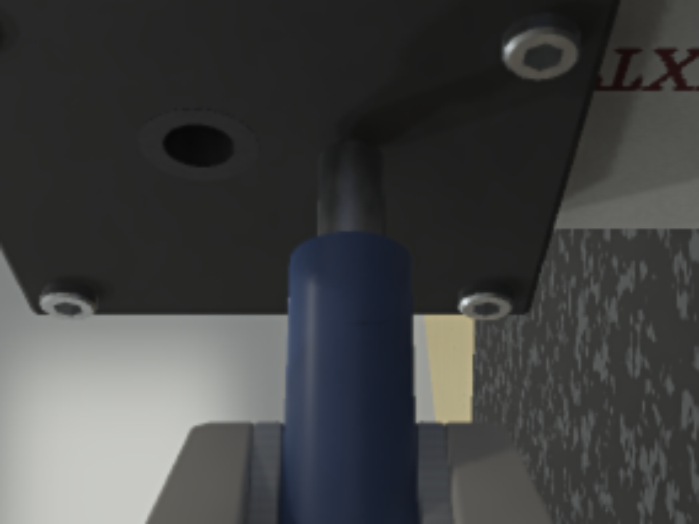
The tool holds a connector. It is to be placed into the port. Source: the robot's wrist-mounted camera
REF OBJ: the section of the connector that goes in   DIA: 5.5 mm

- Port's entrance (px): [199, 145]
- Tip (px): [351, 152]
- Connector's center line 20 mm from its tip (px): [350, 365]
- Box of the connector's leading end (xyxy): [329, 138, 374, 165]
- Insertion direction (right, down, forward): [0.00, -0.87, 0.49]
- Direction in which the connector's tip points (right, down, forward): [0.01, -0.87, 0.49]
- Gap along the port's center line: 1 mm
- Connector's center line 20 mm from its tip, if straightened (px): [351, 365]
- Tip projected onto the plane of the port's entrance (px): [351, 140]

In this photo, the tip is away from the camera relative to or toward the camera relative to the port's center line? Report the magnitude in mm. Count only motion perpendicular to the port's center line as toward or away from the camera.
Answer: 2 mm toward

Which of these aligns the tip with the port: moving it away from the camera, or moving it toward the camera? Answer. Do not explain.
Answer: Away

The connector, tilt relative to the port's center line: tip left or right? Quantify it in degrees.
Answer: 0°
